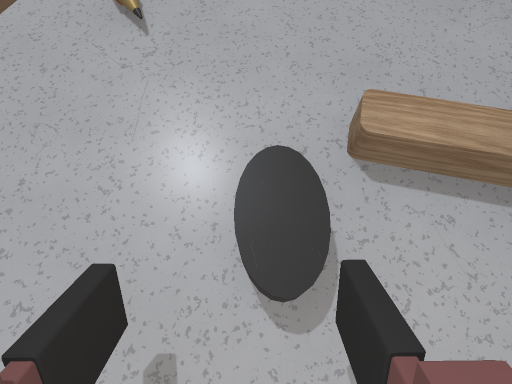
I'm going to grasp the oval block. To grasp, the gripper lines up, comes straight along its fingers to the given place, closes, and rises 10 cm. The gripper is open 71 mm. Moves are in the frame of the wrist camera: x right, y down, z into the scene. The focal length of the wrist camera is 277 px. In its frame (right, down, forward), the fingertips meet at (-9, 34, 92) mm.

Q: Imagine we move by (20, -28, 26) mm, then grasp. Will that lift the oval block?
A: Yes.

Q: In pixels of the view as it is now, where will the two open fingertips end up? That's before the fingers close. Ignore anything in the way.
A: (199, 207) and (367, 204)
